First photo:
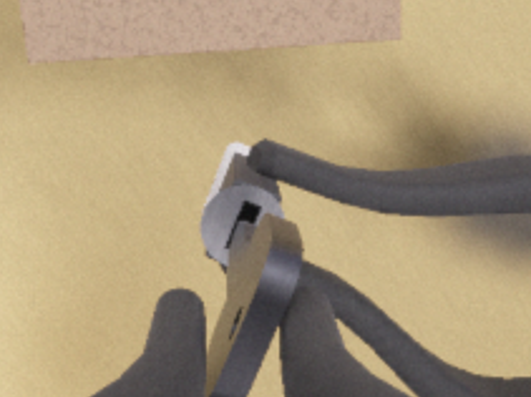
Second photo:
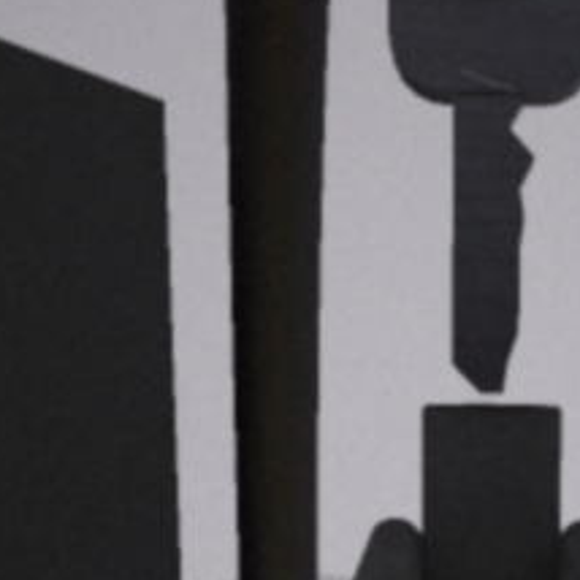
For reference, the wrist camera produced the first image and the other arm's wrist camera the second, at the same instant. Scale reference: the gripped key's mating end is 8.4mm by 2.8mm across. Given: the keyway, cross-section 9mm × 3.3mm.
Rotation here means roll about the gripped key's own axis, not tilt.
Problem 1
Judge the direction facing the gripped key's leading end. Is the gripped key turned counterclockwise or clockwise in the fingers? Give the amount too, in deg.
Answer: counterclockwise, 22.3°
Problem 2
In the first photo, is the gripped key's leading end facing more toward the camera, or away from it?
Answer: away
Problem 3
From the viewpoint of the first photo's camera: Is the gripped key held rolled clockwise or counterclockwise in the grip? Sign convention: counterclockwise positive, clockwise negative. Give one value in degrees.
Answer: -22.3
